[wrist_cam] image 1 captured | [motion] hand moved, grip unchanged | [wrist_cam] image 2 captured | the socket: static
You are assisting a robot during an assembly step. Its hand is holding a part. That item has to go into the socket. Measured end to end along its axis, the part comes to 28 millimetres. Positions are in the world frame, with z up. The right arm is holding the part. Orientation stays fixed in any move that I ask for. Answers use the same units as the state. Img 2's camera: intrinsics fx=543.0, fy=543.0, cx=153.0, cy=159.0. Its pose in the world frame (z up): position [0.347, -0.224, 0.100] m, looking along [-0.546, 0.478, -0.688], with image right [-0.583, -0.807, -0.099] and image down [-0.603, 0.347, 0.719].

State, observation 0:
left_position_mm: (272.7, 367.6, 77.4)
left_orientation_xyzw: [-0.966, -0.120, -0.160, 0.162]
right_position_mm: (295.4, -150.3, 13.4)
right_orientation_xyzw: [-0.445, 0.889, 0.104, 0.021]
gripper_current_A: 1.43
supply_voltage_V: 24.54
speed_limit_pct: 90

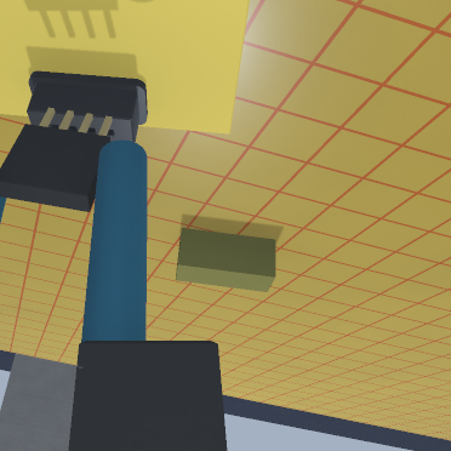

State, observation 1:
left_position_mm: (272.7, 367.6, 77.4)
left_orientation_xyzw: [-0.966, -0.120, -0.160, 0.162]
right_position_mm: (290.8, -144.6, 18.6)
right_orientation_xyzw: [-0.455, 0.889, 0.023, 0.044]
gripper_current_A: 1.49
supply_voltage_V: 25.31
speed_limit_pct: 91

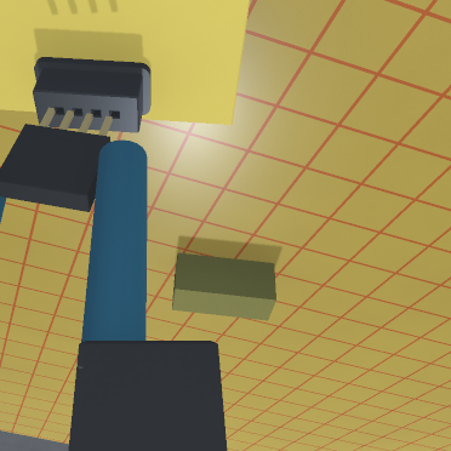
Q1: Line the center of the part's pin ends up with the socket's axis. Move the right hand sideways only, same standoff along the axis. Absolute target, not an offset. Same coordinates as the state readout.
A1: (286.3, -141.3, 18.6)
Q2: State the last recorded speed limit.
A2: 91%
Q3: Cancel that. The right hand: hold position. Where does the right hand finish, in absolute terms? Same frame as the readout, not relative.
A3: (290.8, -144.6, 18.6)
